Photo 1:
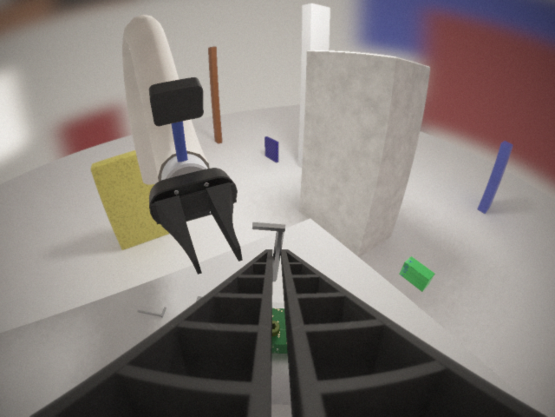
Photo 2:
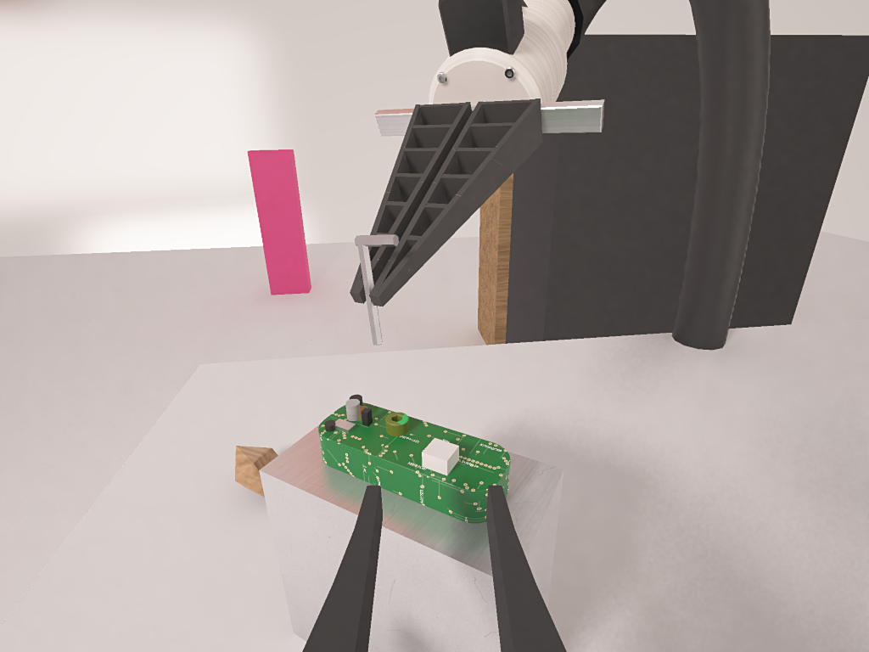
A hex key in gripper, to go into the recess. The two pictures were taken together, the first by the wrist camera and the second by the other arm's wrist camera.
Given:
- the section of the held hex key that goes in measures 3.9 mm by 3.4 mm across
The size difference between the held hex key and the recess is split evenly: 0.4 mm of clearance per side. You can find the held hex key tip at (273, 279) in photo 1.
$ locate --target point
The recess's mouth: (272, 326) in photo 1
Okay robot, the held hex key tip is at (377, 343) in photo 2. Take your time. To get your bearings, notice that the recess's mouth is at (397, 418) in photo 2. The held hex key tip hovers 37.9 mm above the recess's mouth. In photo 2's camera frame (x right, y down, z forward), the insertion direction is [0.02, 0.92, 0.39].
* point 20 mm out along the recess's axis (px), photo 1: (272, 310)
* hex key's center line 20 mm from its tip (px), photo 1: (277, 254)
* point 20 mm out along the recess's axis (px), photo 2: (394, 375)
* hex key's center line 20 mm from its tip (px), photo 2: (370, 291)
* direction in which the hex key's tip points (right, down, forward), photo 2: [0.10, 0.93, 0.34]
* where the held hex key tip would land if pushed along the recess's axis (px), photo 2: (384, 429)
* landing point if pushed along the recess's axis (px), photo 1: (273, 315)
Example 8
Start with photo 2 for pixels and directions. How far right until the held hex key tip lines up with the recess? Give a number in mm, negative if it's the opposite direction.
+5.5
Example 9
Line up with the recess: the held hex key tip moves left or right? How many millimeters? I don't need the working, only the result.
right, 5.5 mm
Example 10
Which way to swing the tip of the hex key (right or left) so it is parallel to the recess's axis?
left
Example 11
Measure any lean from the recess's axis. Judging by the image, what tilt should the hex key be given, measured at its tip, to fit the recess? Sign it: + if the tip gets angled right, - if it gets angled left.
-4°
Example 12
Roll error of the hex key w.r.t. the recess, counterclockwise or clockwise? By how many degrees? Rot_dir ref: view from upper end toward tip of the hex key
Hard to tell from this view: probably between 8° clockwise and 35° counterclockwise. A closer look or another angle would help.
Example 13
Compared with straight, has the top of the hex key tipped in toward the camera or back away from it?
It has tipped 3 degrees back away from the camera.
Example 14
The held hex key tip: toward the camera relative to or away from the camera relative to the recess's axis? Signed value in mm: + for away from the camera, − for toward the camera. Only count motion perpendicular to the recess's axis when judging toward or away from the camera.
-7.1
